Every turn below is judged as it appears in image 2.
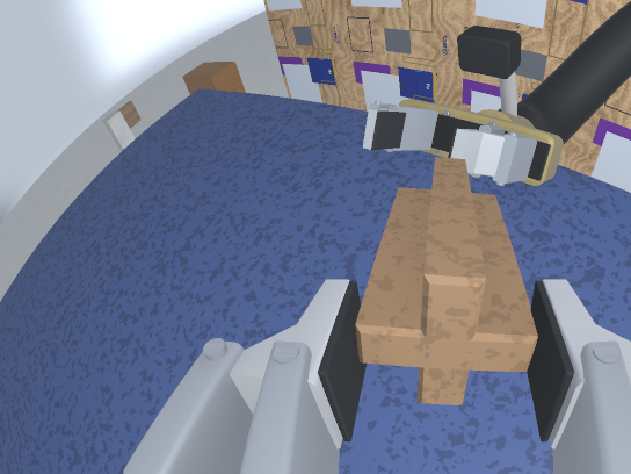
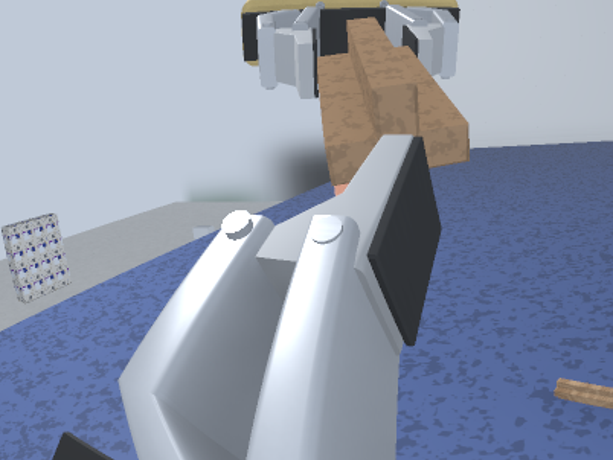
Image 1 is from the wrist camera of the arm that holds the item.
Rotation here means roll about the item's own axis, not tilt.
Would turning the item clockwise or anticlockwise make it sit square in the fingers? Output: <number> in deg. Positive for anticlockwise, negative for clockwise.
-5
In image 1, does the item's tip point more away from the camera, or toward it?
away
